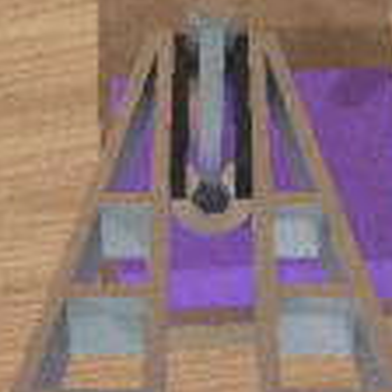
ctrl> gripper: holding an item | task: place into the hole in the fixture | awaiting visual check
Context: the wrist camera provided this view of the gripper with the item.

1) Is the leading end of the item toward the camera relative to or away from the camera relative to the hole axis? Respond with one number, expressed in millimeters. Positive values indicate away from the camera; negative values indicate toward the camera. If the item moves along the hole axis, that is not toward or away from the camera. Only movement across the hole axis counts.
-1
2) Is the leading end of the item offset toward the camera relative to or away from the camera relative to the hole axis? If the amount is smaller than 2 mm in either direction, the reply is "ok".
ok
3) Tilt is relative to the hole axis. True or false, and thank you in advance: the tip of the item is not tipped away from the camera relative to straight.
False
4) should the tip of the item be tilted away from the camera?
no
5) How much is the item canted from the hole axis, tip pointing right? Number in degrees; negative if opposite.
+1
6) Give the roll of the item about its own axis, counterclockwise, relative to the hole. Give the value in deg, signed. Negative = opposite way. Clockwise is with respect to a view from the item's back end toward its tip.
-3
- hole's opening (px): [212, 194]
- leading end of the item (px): [209, 162]
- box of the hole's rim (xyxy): [191, 178, 232, 211]
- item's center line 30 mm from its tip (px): [211, 39]
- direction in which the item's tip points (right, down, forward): [-0.01, 0.58, 0.82]
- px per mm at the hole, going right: 7.2
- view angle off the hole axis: 30°
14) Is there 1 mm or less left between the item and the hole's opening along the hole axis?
no
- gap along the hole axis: 10 mm
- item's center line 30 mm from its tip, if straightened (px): [215, 27]
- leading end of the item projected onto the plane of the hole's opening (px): [208, 200]
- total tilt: 3°
